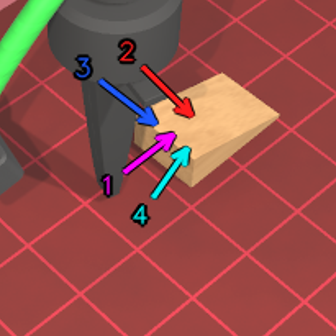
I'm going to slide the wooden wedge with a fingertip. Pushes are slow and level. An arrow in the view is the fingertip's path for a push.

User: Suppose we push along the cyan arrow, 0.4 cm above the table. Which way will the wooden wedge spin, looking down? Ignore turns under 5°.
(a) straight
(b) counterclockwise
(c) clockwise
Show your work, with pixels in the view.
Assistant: The push goes from [154, 196] to [186, 149].
In the view, it goes mostly up.
The center of mass is at [196, 129]. Projected to the push's height, it's at [195, 135].
The push's line passes through the center of mass.
Pushing up, through the center of mass, slides it with almost no turn.
Answer: a
